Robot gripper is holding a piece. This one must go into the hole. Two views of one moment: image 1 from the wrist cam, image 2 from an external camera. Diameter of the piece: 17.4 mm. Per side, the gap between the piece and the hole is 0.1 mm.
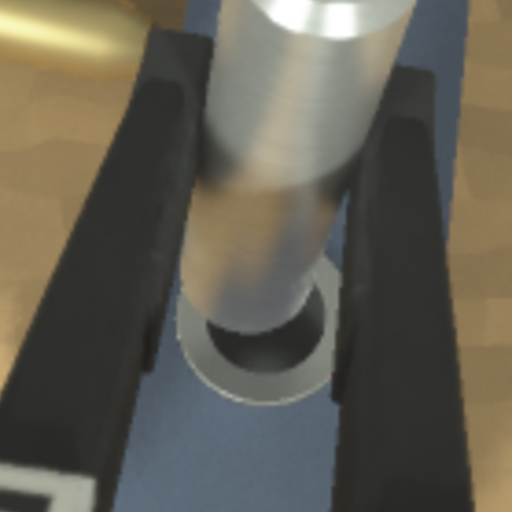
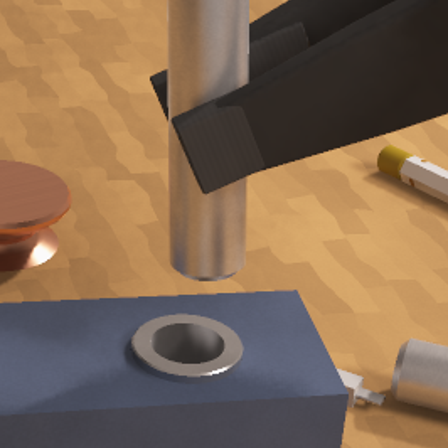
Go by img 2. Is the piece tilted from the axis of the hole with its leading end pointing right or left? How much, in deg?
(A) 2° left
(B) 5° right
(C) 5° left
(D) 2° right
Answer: B
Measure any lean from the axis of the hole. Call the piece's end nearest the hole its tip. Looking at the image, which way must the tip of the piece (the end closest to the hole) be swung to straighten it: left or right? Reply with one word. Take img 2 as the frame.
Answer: left
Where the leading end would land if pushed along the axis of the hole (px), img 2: [200, 348]
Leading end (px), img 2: [207, 268]
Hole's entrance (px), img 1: [265, 315]
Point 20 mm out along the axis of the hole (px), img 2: [194, 269]
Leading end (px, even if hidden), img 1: [245, 276]
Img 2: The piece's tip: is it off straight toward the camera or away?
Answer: Toward, by 4°.
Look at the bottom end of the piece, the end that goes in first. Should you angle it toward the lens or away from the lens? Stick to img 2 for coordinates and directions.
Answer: away
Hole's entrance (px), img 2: [187, 343]
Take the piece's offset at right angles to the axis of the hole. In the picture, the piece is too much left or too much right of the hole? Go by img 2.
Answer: Too much right
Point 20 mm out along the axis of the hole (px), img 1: [267, 265]
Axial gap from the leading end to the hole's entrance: 21.7 mm
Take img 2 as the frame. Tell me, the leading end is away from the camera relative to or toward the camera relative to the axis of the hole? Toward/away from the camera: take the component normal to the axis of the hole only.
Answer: Toward
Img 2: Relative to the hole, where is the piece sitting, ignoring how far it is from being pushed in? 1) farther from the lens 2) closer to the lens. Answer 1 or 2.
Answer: 2
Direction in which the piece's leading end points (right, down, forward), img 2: [-0.01, 0.92, 0.40]
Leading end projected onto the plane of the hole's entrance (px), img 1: [245, 329]
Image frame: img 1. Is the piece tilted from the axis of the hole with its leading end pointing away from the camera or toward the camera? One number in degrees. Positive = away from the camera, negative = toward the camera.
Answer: -3
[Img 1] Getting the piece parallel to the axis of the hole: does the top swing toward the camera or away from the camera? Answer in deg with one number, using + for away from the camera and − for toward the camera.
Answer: -3
